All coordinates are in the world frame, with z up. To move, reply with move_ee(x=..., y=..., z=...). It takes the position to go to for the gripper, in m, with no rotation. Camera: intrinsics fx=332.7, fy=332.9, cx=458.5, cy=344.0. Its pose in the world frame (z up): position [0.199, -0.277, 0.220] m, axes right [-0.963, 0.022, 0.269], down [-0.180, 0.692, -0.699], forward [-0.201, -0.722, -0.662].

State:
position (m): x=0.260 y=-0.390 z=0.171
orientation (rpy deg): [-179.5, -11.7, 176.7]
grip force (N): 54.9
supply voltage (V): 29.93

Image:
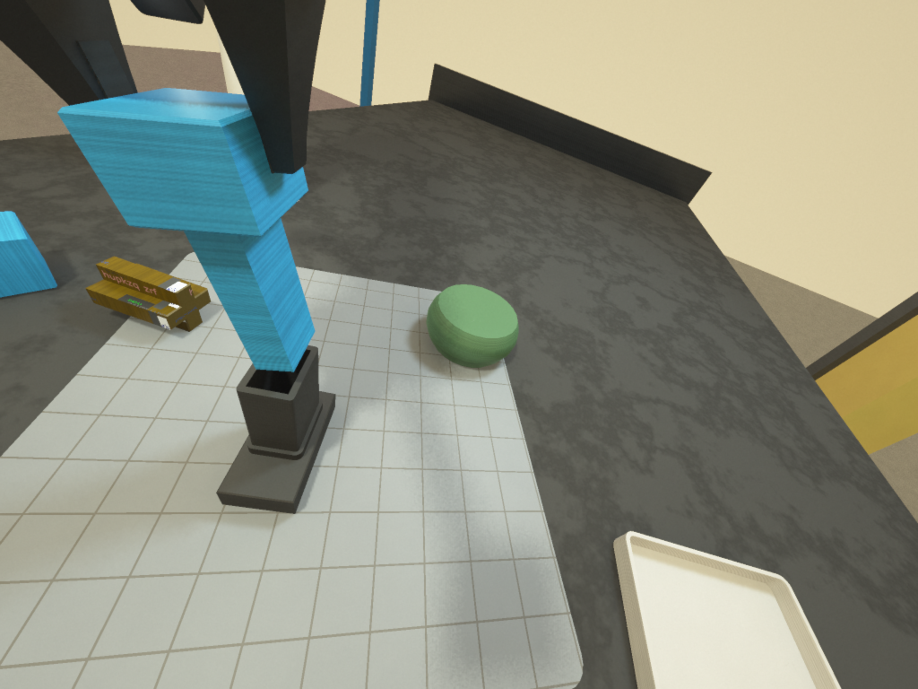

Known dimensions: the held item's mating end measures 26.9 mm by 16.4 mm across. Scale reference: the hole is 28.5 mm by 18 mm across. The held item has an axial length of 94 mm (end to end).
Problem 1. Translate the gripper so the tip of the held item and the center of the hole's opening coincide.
move_ee(x=0.263, y=-0.387, z=0.161)
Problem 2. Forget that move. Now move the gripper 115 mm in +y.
move_ee(x=0.260, y=-0.275, z=0.171)
